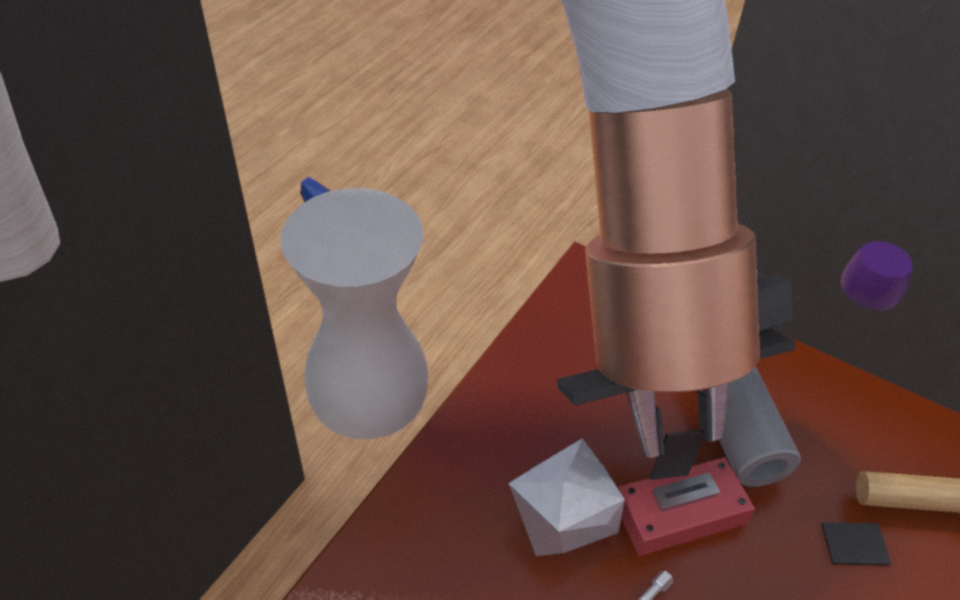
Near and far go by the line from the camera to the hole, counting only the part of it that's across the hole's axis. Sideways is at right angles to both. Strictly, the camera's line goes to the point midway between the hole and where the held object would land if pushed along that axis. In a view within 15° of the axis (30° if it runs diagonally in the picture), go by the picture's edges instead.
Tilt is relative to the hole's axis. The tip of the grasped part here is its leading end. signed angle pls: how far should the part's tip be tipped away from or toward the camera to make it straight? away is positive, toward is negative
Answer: +18°

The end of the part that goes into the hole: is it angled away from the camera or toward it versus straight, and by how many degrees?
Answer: Toward the camera, 18°

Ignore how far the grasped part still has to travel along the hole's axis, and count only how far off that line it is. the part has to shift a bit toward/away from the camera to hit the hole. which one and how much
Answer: toward, 1.2 mm

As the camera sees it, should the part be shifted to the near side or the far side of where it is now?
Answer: the near side

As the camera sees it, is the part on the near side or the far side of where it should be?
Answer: the far side

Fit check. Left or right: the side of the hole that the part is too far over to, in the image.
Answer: Left
